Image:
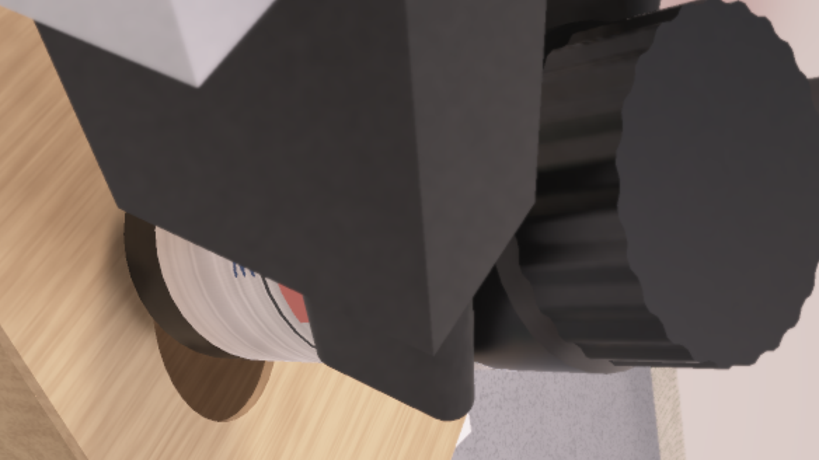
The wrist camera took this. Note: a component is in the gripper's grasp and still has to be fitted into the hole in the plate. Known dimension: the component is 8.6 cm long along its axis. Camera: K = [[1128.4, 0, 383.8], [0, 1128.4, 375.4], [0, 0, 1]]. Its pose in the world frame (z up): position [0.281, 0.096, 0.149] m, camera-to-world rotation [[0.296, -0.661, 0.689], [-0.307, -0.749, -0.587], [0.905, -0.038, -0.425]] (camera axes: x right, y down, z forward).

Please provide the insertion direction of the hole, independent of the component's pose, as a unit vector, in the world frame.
[0.00, 0.00, -1.00]
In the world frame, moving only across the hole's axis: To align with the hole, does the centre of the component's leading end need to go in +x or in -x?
+x
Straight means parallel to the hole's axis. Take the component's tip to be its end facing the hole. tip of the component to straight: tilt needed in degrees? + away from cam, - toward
-25.5°
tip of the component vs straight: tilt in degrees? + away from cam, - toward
+25.5°
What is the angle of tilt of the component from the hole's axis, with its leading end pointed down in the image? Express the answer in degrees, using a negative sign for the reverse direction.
-0.7
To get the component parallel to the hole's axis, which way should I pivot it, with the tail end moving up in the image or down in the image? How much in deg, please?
0.7 degrees up
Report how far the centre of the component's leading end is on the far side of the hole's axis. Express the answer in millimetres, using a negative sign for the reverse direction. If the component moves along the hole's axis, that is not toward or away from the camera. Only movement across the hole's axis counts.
-10.1
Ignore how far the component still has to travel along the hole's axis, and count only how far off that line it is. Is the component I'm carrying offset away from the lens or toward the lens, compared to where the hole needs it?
It's offset toward the lens.
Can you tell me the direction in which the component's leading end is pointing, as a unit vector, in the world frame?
[0.36, -0.23, -0.90]
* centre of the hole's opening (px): (221, 309)
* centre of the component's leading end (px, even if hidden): (224, 241)
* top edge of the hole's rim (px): (209, 195)
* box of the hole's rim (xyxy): [152, 196, 278, 421]
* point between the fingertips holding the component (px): (483, 239)
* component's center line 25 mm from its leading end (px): (326, 230)
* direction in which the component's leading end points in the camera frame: [-0.64, -0.03, 0.77]
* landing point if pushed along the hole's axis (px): (177, 246)
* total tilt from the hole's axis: 25.5 degrees
